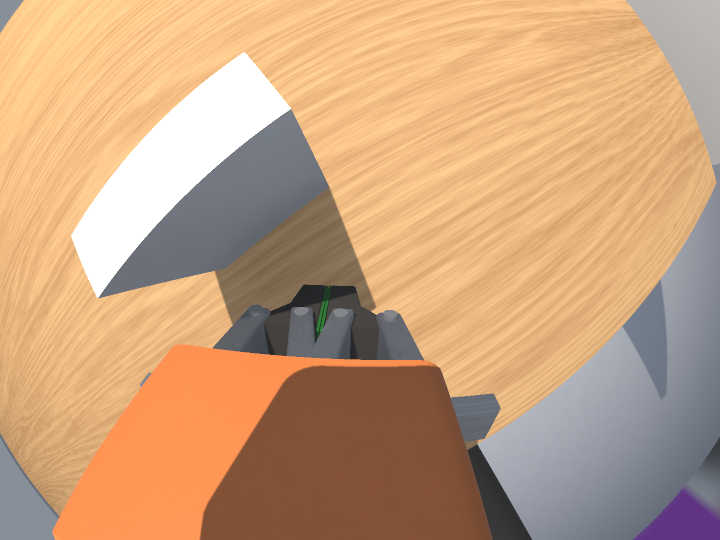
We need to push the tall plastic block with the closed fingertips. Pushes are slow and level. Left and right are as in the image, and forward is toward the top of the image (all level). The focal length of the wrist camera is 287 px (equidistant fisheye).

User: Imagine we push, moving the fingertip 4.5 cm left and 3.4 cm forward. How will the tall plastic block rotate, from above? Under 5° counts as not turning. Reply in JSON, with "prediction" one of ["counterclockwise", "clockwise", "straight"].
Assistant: {"prediction": "clockwise"}

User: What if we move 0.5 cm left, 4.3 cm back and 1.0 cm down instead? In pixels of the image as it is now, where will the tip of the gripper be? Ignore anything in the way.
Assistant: [323, 384]
